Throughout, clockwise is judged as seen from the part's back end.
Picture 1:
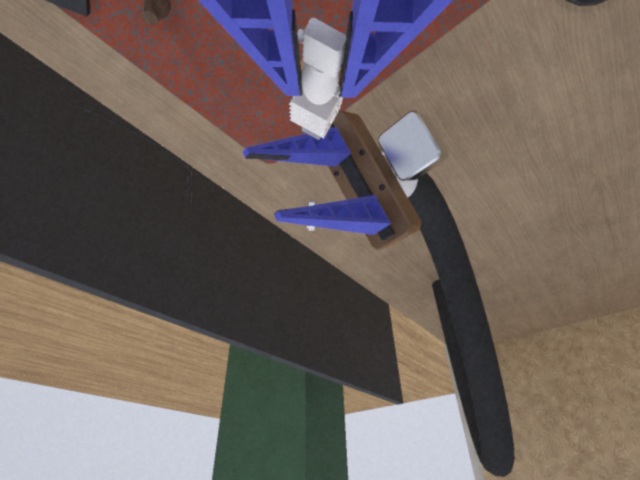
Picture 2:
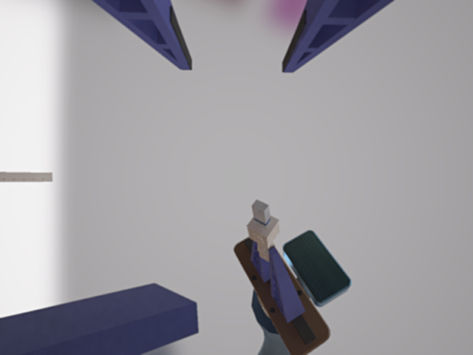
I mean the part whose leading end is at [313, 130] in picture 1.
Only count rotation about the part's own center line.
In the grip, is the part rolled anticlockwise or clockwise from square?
Clockwise
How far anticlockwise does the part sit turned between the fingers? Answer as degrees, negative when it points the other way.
-26
